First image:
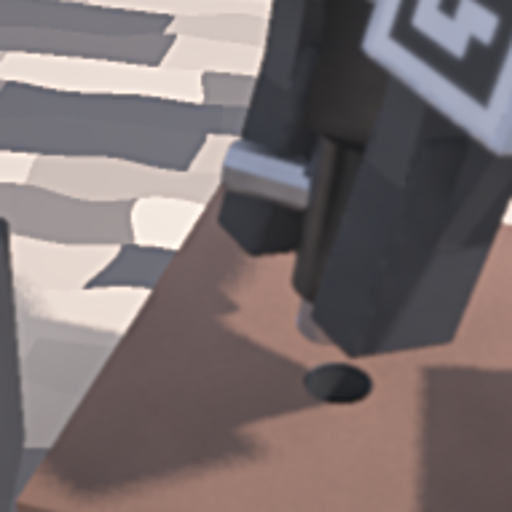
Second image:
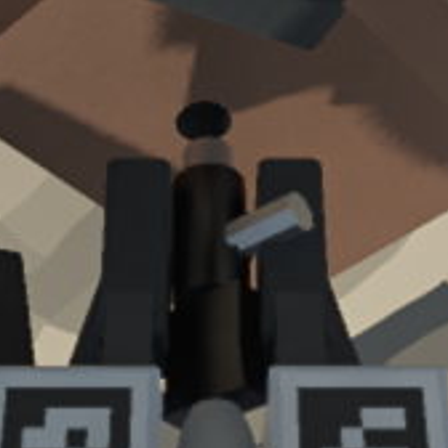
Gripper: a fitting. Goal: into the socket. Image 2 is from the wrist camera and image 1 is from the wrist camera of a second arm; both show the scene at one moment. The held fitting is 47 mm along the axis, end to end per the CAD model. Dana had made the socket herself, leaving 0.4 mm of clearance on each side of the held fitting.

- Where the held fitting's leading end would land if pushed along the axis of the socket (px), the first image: (321, 388)
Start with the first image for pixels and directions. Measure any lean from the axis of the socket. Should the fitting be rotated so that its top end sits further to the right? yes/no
no
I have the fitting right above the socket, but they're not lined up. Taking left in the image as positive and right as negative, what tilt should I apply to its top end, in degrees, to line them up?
6°
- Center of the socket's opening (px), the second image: (203, 122)
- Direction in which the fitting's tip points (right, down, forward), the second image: [-0.02, -0.78, 0.62]
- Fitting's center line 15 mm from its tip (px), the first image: (352, 196)
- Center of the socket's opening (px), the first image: (338, 383)
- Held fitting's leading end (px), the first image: (326, 328)
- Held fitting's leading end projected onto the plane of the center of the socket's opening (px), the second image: (204, 110)
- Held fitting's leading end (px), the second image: (208, 152)
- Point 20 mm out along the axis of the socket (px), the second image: (214, 242)
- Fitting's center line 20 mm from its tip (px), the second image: (212, 293)
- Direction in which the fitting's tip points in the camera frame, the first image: [-0.11, 0.79, 0.61]
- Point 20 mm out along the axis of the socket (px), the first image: (353, 214)
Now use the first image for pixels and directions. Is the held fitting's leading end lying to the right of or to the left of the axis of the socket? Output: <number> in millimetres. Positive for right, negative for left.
-1.7
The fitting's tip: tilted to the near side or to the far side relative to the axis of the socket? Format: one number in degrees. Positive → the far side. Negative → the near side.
-1
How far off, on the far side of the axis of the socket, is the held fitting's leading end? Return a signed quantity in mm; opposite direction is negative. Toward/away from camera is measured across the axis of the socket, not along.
-1.2
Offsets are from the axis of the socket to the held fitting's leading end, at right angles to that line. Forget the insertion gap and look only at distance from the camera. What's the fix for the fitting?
Move it away from the camera.
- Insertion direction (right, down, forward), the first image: [-0.01, 0.79, 0.62]
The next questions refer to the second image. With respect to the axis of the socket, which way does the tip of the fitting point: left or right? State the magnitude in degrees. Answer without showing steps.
Right, 3°
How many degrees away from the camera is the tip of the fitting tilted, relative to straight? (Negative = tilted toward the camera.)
-5°
